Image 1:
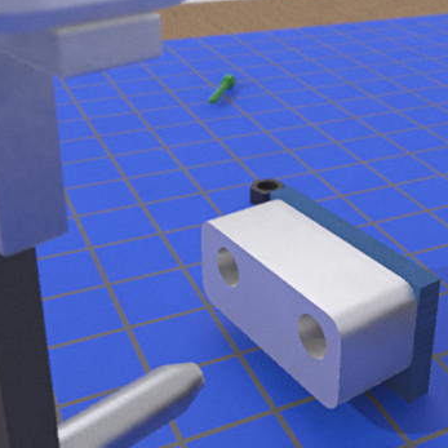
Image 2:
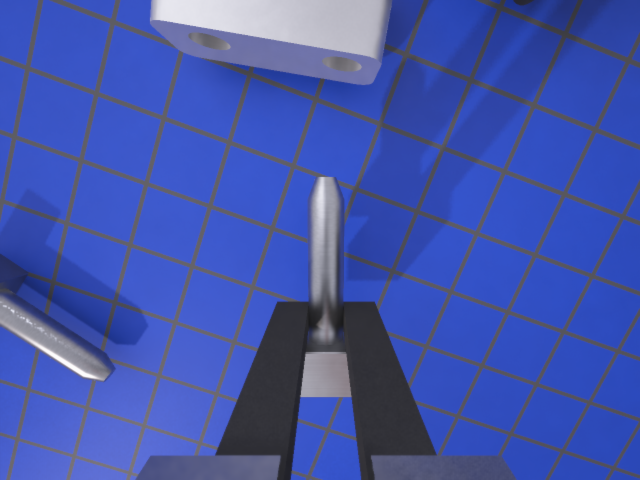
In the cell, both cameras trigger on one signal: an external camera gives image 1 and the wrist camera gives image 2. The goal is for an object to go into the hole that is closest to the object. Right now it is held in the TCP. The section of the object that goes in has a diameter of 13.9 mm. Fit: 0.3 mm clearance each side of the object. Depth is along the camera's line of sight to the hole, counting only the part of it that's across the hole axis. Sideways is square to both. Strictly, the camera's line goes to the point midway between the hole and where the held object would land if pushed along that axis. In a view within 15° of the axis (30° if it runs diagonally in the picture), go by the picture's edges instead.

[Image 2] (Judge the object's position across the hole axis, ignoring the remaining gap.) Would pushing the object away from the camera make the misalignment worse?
No

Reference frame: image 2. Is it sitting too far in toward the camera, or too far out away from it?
Too far in toward the camera

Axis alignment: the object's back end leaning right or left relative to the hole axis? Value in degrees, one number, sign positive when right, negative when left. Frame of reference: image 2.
9

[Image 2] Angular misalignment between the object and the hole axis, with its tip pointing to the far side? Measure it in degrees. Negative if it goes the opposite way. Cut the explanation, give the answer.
0

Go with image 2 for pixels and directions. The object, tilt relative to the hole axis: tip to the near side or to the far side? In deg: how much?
0°

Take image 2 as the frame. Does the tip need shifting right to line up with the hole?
no
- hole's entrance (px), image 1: [311, 336]
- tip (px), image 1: [195, 375]
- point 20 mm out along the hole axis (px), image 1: [257, 361]
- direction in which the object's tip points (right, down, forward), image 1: [0.67, -0.26, 0.69]
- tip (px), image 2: [325, 176]
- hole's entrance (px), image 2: [341, 64]
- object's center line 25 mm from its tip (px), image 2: [325, 243]
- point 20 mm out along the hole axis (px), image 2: [332, 121]
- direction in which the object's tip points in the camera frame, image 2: [0.00, -0.98, -0.18]
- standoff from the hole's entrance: 40.7 mm
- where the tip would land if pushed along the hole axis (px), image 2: [344, 59]
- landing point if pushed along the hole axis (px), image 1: [313, 322]
